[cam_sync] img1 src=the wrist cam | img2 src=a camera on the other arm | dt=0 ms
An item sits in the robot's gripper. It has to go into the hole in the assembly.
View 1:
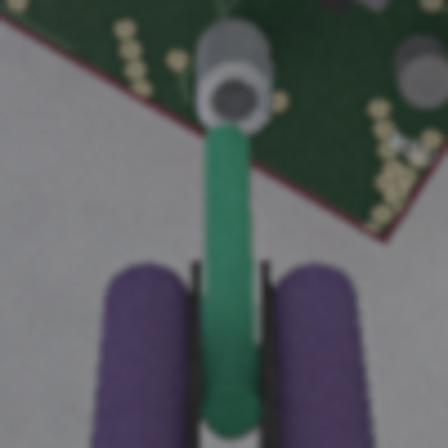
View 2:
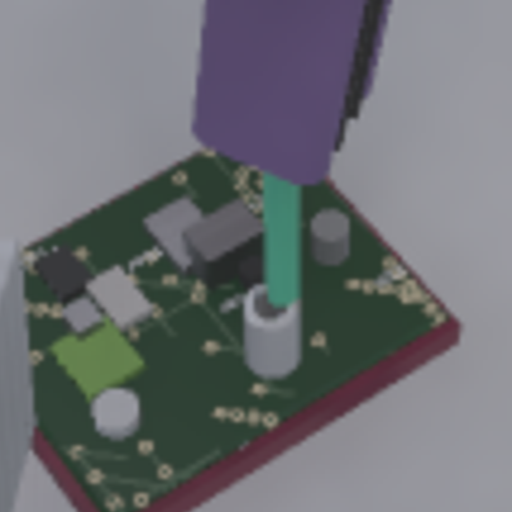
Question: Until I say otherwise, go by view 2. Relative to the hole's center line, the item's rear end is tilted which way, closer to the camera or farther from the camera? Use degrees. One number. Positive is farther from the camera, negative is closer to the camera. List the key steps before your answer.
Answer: If it were straight, the item would be seen about 33° from end-on
It's seen about 33° from end-on
Its rear end leans 33 - 33 = 0°
Answer: 0

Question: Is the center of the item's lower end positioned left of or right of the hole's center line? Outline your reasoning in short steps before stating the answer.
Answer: Leading end at (282, 295), hole at (270, 304)
Gap along the axis ≈ 4.8 mm
Pushed straight in, it lands at (283, 314)
Its miss has a component of 12.4 px right
Scale that way ≈ 7.48 px/mm
Offset = 12.4 / 7.48 = 1.7 mm
Answer: Right
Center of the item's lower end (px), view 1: (226, 141)
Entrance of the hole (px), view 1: (234, 101)
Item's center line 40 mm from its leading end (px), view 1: (230, 350)
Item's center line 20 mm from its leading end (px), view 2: (280, 207)
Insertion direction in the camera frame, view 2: [0.01, 0.58, 0.82]
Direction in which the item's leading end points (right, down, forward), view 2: [0.01, 0.58, 0.82]
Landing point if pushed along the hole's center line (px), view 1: (226, 122)
